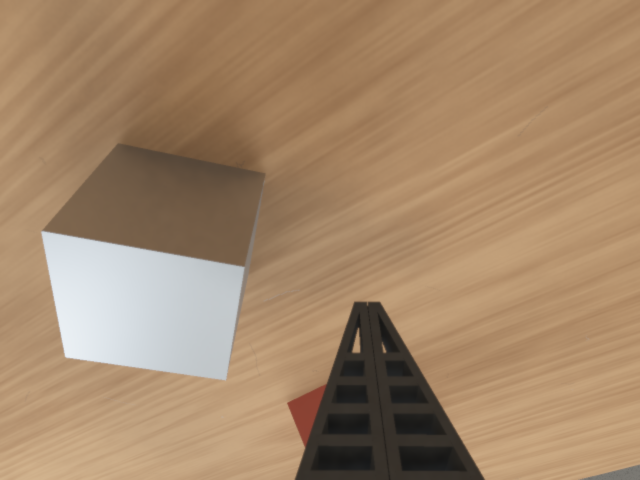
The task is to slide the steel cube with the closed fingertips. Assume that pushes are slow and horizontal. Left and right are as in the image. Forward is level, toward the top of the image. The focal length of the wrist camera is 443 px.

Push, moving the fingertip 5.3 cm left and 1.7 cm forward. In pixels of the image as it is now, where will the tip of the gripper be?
[153, 256]

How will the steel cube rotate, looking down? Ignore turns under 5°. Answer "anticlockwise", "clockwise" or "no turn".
anticlockwise

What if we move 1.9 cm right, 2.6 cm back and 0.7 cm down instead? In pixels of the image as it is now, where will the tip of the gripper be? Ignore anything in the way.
[420, 350]
